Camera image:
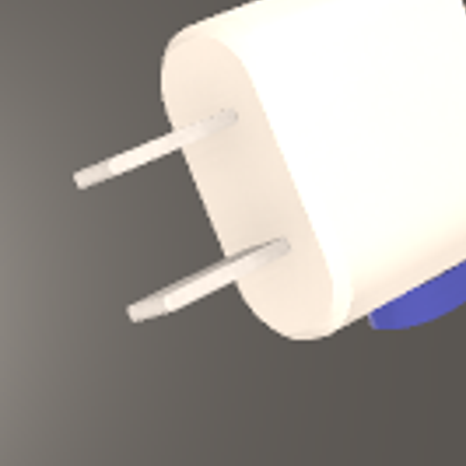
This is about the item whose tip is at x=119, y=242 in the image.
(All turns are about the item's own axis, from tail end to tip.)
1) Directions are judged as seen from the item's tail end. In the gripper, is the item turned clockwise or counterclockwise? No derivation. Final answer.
clockwise

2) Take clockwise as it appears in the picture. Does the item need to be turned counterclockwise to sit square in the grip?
no
